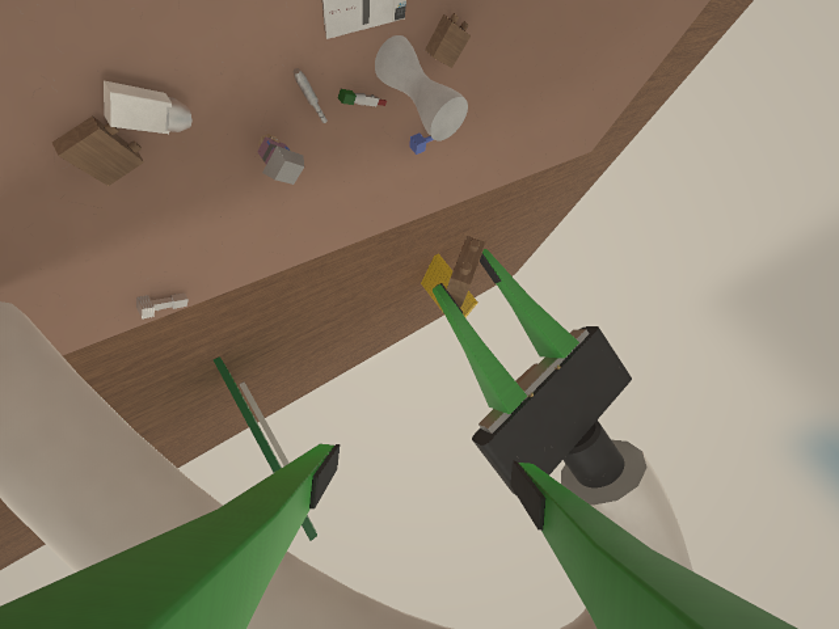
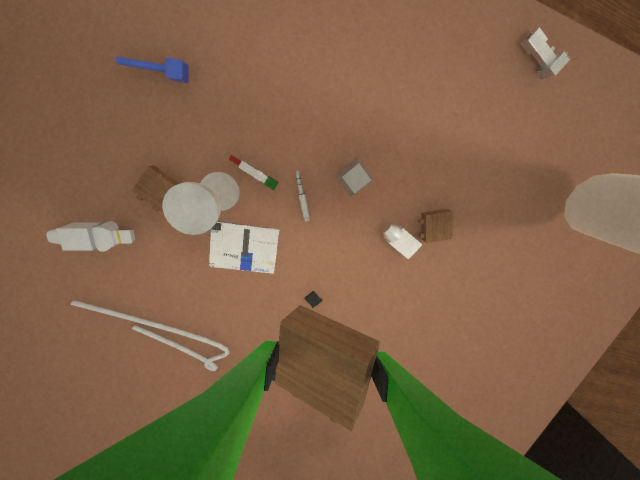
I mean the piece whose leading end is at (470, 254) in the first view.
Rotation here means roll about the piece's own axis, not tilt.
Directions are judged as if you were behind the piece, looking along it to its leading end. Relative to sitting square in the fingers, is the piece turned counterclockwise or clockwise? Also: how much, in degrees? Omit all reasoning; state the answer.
clockwise, 28 deg
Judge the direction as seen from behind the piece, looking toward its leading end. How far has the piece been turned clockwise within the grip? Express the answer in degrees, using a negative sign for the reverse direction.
28
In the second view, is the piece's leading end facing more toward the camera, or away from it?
away
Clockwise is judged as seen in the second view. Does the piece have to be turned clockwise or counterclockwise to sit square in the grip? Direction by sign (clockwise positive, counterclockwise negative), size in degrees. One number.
-28
